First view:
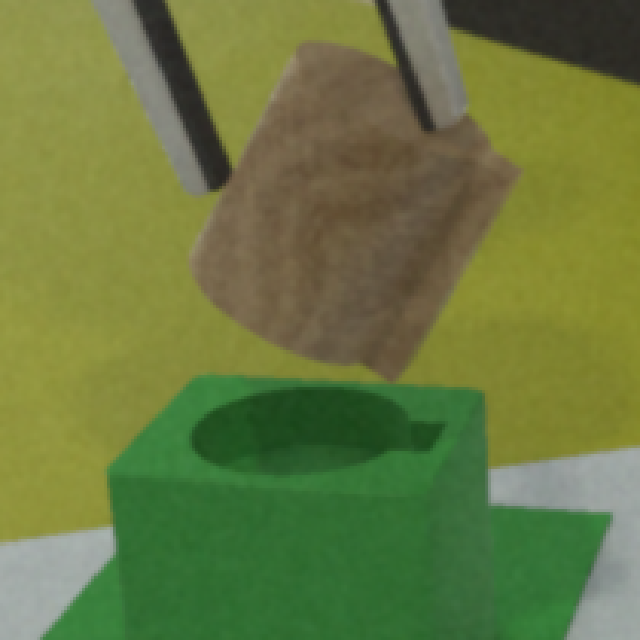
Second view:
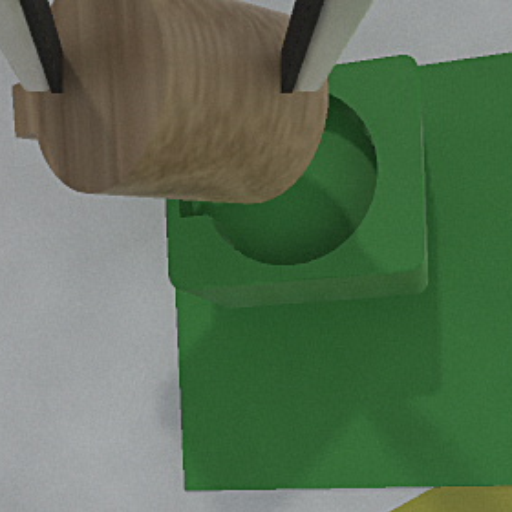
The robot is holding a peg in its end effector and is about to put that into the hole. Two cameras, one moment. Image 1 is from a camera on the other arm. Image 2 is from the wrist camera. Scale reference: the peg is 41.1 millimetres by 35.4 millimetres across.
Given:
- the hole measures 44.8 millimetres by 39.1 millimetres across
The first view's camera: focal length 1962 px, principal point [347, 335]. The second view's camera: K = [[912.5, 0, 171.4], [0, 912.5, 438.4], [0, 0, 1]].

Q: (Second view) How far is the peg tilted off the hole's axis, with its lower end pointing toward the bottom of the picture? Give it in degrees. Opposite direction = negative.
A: -5
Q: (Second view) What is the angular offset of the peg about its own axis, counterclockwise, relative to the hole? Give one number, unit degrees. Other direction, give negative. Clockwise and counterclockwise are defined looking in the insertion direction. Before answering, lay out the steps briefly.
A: Across its lower end, its midline runs from [250, 14] to [259, 202]
Matched to the hole, that would run from [248, 15] to [261, 201]
So it's rolled about 2° clockwise
Final answer: -2
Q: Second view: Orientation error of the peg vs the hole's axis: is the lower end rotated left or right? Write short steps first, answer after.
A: Lower end at [255, 109]
30 mm back along its center line: [138, 90]
If it were straight, that would be at [218, 55]
The difference has a component of 88.1 px left
At about 5.77 px/mm, that's 88.1 / 5.77 = 15.3 mm
Its top leans asin(15.3 / 30) = 31° that way, so its lower end points right
Final answer: Right
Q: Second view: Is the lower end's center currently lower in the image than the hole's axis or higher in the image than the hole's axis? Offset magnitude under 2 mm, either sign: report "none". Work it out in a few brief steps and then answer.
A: Lower end at [255, 109], hole at [287, 176]
Gap along the axis ≈ 26.7 mm
Pushed straight in, it lands at [278, 145]
Its miss has a component of 32.4 px toward the top of the picture
Scale that way ≈ 4.57 px/mm
Offset = 32.4 / 4.57 = 7.1 mm
Final answer: Higher
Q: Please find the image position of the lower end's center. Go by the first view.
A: [284, 301]
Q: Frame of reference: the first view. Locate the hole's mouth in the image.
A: [300, 429]
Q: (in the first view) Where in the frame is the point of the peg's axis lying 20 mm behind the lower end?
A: [338, 202]
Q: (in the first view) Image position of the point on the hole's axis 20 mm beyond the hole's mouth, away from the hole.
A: [291, 323]
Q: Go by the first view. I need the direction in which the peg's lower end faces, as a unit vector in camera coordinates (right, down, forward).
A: [-0.45, 0.80, 0.39]
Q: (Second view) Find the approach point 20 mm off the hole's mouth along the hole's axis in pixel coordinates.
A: [271, 154]
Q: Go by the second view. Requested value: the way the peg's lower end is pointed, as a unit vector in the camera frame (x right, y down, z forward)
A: [0.73, -0.13, 0.67]
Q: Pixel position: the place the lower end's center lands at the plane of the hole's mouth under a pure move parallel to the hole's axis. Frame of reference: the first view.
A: [296, 446]
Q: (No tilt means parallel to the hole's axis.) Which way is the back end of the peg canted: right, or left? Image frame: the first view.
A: It's canted right.
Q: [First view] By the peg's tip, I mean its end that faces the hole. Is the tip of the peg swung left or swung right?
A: It's swung left.
